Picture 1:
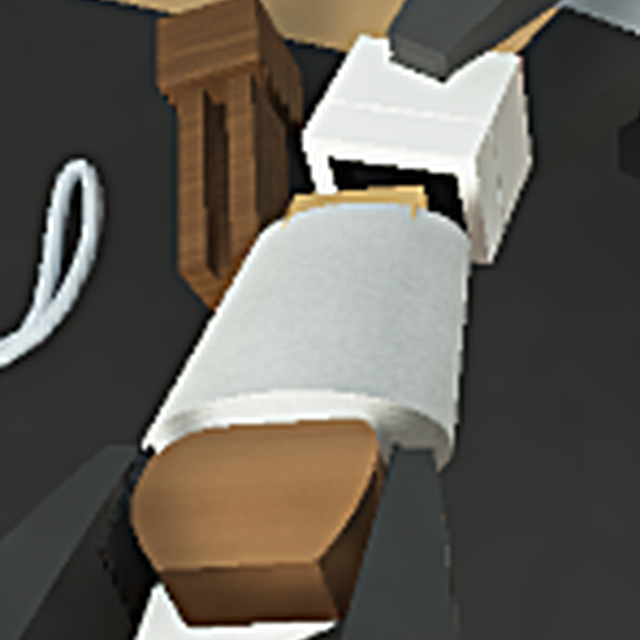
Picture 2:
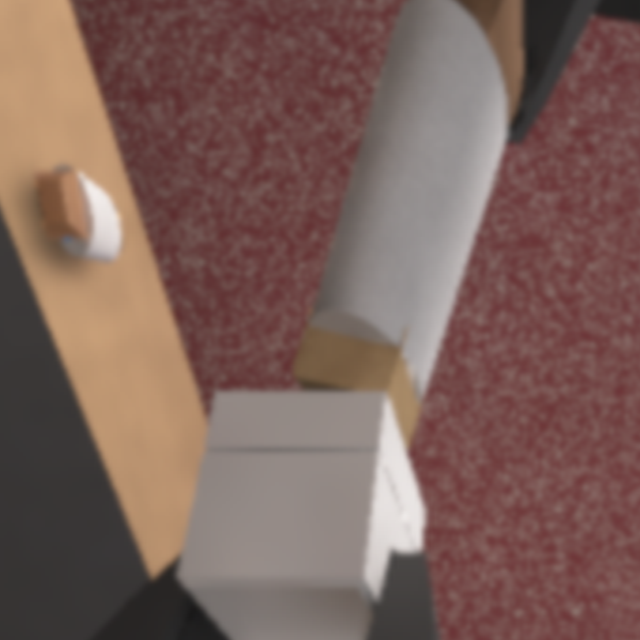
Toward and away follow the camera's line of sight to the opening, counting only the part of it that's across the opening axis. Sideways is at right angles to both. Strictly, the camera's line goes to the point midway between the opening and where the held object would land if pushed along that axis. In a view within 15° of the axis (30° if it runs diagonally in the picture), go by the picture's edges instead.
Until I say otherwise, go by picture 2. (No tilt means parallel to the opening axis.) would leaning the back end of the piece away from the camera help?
yes
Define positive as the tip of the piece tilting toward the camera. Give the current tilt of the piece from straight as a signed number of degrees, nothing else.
-17
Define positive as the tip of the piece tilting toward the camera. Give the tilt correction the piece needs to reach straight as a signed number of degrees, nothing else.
17
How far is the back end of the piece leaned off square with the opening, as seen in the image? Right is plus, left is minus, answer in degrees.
8°
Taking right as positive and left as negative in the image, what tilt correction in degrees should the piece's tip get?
8°
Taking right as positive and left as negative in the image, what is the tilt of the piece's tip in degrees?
-8°
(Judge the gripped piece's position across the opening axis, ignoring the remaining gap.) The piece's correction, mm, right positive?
-2 mm
